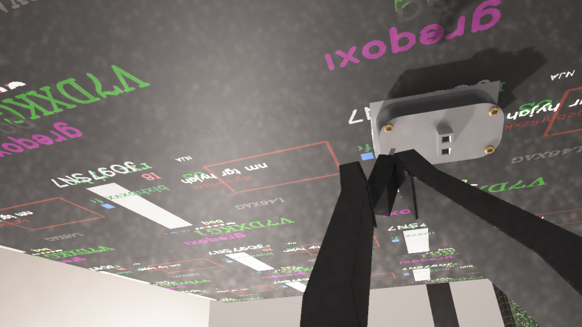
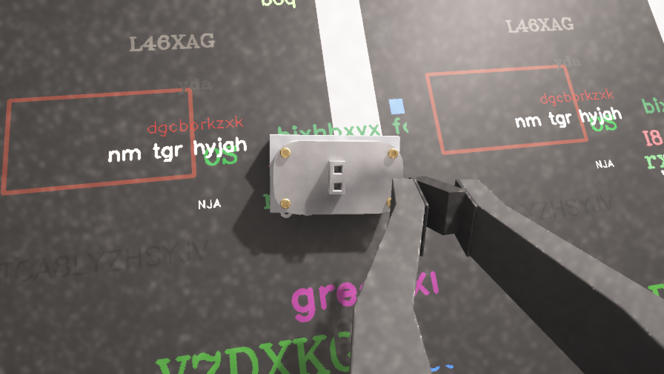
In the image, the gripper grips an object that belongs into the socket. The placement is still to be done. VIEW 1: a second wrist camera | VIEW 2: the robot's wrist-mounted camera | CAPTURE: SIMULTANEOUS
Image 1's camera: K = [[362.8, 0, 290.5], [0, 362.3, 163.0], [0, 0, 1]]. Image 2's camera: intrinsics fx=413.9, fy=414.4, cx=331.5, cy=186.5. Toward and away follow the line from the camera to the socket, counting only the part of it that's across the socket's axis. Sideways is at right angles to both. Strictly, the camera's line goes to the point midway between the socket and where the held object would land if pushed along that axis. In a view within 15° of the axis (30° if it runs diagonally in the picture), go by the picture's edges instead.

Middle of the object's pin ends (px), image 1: (394, 156)
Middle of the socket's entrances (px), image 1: (446, 145)
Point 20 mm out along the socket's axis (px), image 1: (457, 170)
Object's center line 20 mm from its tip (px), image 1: (385, 179)
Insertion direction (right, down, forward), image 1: [0.06, -0.62, 0.78]
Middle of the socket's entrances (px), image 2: (337, 178)
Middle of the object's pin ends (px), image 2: (400, 189)
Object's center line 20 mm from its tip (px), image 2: (428, 201)
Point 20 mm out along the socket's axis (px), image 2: (343, 184)
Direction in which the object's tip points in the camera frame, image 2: [-0.44, -0.24, 0.87]
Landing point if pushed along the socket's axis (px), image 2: (395, 186)
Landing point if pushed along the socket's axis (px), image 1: (391, 147)
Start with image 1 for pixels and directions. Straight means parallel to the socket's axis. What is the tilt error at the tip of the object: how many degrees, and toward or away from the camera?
11° away from the camera
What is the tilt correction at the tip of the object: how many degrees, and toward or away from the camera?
11° toward the camera
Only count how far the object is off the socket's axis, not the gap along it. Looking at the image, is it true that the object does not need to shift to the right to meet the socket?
No
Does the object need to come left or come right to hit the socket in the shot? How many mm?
Right, 26 mm
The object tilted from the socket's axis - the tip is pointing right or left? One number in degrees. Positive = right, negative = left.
17
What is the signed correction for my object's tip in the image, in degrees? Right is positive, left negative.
-17°
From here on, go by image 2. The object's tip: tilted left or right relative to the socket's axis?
Left
